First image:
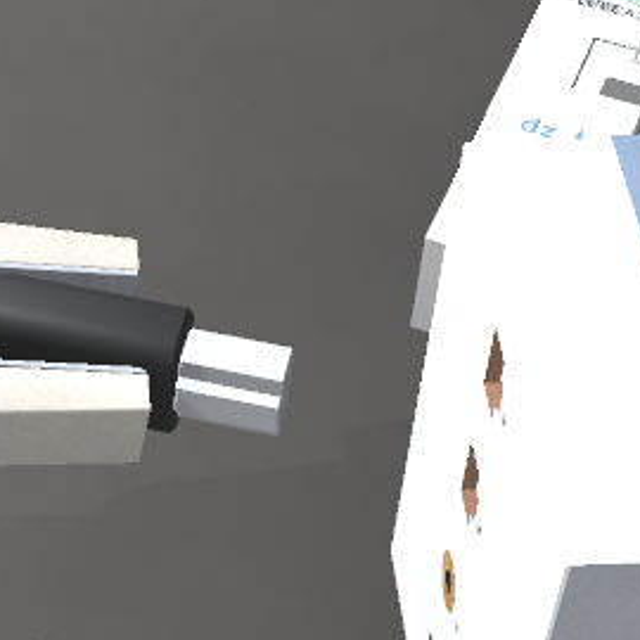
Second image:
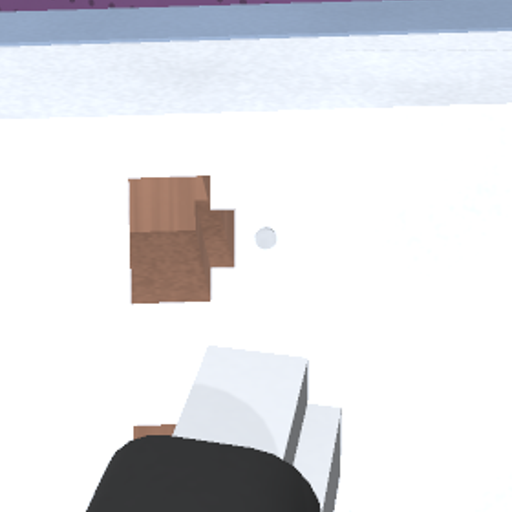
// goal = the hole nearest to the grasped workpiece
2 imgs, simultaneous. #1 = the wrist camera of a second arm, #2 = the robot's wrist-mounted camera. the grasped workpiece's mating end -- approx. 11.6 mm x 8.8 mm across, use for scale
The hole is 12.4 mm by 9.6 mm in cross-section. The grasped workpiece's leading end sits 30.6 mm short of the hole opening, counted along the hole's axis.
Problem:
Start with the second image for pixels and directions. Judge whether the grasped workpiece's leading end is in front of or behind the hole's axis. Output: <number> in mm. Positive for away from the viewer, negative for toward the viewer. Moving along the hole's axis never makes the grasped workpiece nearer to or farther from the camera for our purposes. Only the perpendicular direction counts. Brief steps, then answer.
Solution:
The second image: tip at [258, 427], hole at [170, 240]
The first image: tip at [286, 392], hole at [493, 373]
Let g be the gap along the axis, d the offset away from the second image's camera, and s the offset to the right in the second image
s ≈ 3.7 mm
In the second image it looks 13.0 mm out along the axis: 0.44 g + 0.9 d - 0.03 s = 13.0
In the first image it looks 29.1 mm out along the axis: 0.98 g + 0.13 d - 0.18 s = 29.1
Solving: g = 30.4 mm, d = -0.3 mm
So: -0.3
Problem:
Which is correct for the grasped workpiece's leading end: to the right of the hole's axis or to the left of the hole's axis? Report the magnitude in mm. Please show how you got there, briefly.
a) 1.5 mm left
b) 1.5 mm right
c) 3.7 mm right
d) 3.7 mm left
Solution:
Tip at [258, 427], hole at [170, 240]
Gap along the axis ≈ 30.6 mm
Pushed straight in, it lands at [209, 228]
Its miss has a component of 40.5 px to the right
Scale that way ≈ 11.04 px/mm
Offset = 40.5 / 11.04 = 3.7 mm
So: c
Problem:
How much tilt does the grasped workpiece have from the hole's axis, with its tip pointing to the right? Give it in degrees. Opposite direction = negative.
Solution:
18
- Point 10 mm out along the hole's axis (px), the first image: [425, 375]
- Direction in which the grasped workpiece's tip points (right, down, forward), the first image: [0.97, 0.20, -0.16]
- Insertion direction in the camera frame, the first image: [1.00, -0.03, 0.05]
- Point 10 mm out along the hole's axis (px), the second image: [179, 293]
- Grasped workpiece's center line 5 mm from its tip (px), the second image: [244, 473]
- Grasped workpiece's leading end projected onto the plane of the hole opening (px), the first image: [499, 386]
